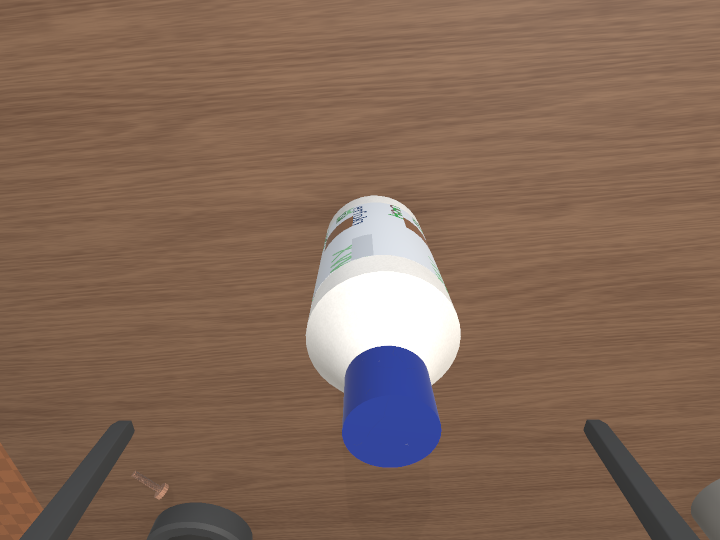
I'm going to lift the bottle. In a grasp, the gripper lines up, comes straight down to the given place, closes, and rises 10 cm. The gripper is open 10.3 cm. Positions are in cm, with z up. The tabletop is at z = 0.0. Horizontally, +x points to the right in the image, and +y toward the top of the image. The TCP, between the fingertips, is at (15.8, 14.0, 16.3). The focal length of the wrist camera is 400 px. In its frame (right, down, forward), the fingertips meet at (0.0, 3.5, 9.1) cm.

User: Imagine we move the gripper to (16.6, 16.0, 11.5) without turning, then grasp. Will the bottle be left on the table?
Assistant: Yes.
